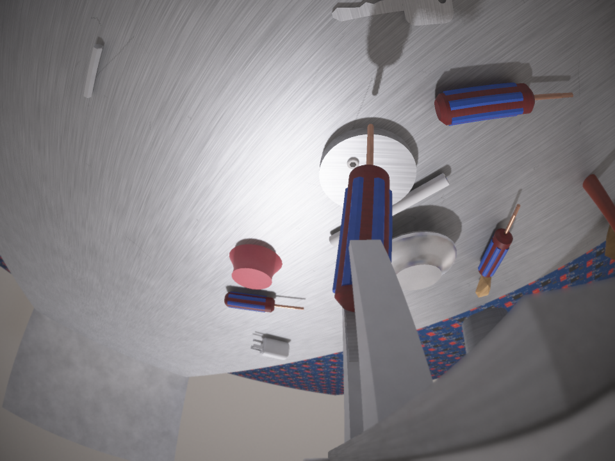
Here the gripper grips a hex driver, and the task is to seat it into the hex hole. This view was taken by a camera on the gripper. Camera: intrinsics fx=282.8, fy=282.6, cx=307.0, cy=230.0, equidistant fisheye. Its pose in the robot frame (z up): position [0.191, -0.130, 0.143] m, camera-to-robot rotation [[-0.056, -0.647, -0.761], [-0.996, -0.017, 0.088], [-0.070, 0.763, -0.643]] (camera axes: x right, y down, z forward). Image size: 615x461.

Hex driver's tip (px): (370,125)
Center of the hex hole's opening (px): (352,164)
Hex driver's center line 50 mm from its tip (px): (367,203)
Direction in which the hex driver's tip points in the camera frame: [0.17, -0.85, 0.50]
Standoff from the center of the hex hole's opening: 5.0 mm
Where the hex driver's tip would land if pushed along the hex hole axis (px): (369,121)
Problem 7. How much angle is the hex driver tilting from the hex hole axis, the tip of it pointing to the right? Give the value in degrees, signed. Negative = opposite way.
8
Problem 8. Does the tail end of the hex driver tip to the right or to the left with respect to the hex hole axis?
Left
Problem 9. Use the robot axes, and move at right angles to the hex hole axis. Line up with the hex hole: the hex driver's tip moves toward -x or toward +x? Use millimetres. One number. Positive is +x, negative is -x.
-28.8
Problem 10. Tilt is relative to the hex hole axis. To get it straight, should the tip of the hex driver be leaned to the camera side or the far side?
Lean it 8° to the far side.
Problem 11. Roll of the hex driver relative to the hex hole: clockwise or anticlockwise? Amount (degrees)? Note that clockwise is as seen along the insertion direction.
Can't tell exactly from this view: probably between 43° clockwise and 9° anticlockwise. I'd look again from closer, or from another side.
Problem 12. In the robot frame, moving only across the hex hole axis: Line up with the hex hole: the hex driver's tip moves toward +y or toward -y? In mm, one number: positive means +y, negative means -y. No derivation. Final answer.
7.5
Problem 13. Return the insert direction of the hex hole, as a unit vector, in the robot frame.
[0.00, 0.00, -1.00]
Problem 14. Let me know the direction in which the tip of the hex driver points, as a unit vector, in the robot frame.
[0.16, -0.11, -0.98]
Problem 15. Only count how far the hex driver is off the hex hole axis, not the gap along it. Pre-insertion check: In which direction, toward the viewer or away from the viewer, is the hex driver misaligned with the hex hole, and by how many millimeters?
Toward the viewer, 27.0 mm
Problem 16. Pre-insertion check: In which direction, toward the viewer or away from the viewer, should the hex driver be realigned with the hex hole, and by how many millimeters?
Away from the viewer, 27.0 mm
